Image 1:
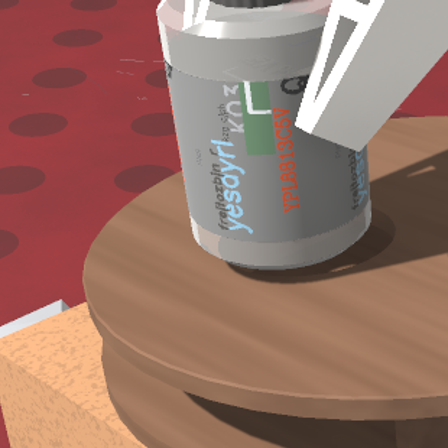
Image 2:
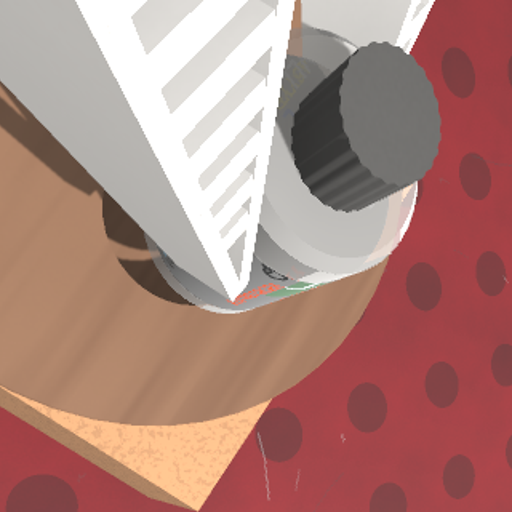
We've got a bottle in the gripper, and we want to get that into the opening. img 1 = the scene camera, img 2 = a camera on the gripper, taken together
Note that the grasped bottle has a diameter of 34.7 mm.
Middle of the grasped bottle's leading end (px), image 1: [283, 229]
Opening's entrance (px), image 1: [307, 236]
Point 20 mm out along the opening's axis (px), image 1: [295, 141]
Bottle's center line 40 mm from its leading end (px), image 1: [261, 30]
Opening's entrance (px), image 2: [186, 221]
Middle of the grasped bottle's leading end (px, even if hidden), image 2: [217, 234]
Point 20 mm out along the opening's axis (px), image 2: [214, 195]
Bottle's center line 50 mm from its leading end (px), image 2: [352, 142]
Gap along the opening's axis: 4 mm
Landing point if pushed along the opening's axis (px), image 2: [211, 238]
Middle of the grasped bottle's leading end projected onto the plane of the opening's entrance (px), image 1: [286, 248]
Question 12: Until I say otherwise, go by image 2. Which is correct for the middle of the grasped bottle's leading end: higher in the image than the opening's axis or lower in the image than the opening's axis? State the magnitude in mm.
Lower, 3 mm
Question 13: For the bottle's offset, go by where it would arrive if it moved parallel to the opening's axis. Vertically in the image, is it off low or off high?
Low
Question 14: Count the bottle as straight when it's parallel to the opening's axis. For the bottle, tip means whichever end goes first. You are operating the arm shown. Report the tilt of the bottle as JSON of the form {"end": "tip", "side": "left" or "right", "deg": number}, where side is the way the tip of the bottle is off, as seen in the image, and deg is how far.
{"end": "tip", "side": "left", "deg": 4}
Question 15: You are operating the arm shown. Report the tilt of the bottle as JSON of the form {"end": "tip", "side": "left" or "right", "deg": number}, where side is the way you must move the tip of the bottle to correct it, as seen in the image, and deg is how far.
{"end": "tip", "side": "right", "deg": 4}
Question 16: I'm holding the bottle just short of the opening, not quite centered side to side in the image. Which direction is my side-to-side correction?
Leftward.
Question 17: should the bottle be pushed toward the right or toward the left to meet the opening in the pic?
toward the left
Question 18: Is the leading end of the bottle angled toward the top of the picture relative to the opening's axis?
No
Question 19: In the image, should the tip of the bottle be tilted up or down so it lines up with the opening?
up
